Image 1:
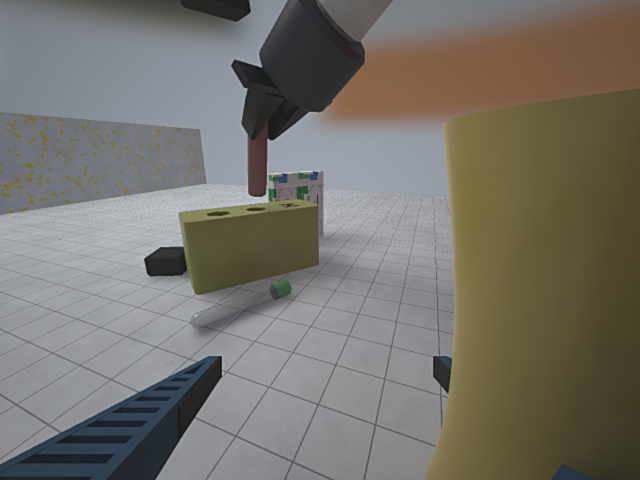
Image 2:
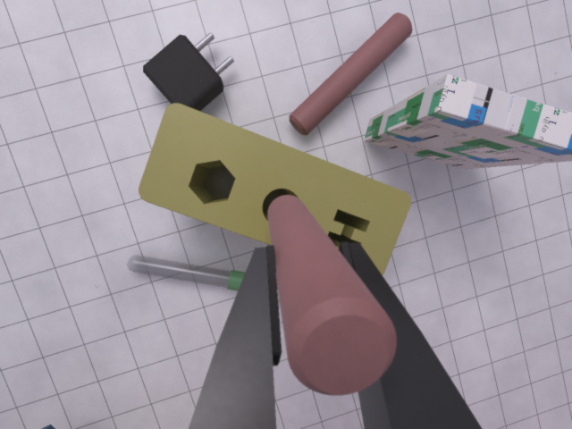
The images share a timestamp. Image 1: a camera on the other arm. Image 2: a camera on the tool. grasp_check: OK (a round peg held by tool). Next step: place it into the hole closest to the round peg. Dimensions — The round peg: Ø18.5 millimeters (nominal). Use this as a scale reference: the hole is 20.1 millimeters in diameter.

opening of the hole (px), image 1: (256, 209)
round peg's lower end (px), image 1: (257, 195)
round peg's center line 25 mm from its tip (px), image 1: (257, 170)
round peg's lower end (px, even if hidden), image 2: (286, 213)
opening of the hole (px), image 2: (281, 207)
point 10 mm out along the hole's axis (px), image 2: (283, 209)
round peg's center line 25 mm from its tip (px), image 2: (292, 227)
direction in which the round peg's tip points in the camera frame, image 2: [-0.09, -0.22, 0.97]
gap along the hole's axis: 14 mm
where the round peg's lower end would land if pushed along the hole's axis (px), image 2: (284, 211)
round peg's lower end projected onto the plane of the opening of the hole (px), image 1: (258, 209)

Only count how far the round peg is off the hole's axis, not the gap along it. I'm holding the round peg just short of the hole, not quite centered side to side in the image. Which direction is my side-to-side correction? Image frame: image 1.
Leftward.

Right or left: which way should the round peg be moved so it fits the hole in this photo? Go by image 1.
left

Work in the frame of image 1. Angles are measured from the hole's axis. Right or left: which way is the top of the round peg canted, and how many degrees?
Right, 4 degrees

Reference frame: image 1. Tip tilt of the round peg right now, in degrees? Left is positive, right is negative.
+4°

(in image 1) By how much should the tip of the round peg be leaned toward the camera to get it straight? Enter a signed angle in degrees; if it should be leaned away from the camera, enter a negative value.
6°

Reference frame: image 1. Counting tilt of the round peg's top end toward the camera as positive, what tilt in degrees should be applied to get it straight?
-6°

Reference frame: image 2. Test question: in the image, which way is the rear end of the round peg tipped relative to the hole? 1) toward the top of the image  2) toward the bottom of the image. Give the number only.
2

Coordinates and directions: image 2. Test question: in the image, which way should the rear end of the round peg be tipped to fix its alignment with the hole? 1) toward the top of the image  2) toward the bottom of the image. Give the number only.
1

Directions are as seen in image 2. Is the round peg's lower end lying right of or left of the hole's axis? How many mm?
1 mm right

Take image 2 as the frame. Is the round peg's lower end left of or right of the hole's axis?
right
